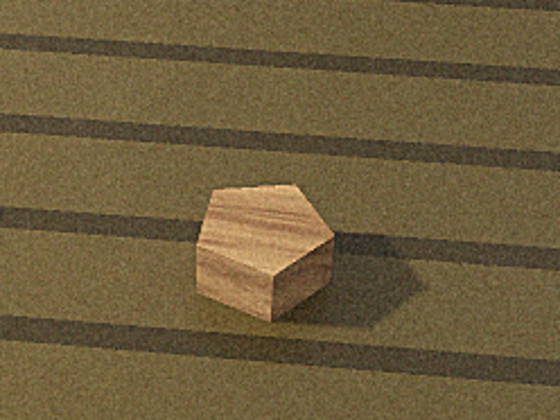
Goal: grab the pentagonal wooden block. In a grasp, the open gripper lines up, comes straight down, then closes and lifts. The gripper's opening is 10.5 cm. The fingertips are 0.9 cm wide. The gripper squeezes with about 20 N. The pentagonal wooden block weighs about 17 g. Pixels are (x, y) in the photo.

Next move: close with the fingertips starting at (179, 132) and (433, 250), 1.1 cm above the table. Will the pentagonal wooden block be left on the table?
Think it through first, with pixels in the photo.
Way in: clear.
Between the pads: nothing. They close 0.5 cm to the side of it.
Answer: Yes.
